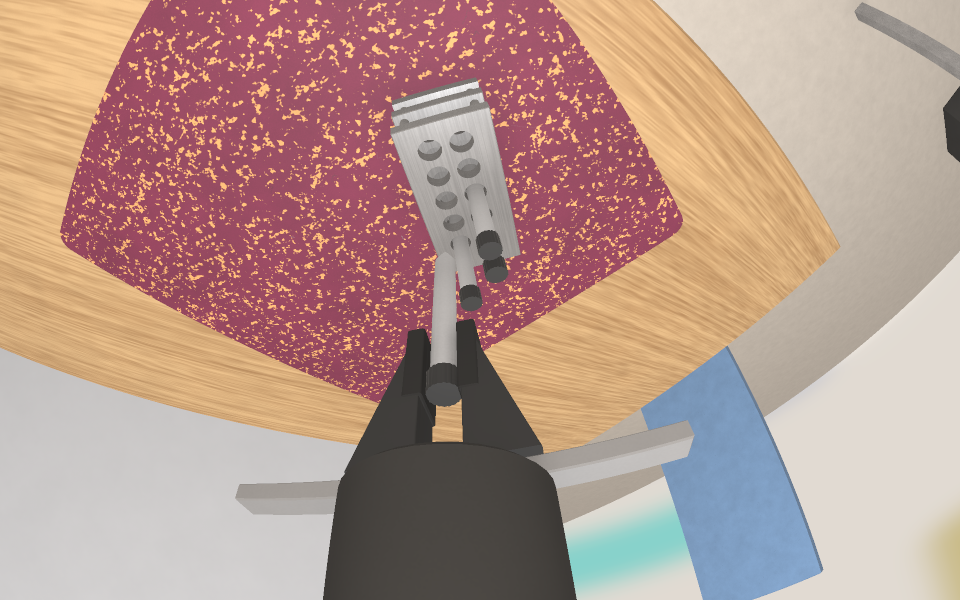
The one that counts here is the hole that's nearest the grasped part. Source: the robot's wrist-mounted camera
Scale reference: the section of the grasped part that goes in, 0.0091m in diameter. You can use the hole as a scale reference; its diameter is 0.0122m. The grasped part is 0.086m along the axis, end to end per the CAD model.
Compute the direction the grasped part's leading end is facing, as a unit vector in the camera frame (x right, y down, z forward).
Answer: [-0.06, -0.58, 0.81]
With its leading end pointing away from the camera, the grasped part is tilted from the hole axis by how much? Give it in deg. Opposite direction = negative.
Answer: 13
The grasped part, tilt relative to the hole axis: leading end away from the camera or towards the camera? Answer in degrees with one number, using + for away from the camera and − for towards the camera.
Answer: 13
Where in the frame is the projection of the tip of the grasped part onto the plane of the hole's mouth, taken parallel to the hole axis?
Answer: [438, 201]
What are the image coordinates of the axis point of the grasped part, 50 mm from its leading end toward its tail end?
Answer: [444, 321]
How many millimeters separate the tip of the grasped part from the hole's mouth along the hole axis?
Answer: 43.0 mm
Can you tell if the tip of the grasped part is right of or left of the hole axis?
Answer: Left
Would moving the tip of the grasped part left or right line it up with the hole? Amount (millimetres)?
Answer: Right, 4.5 mm
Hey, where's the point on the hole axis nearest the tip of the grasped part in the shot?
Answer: [455, 253]
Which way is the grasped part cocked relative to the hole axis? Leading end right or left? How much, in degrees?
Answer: Right, 4°
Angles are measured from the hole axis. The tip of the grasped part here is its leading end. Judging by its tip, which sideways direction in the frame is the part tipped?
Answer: Right
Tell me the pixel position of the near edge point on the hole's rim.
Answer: [445, 191]
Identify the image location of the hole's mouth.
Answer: [446, 200]
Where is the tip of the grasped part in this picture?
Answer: [445, 254]
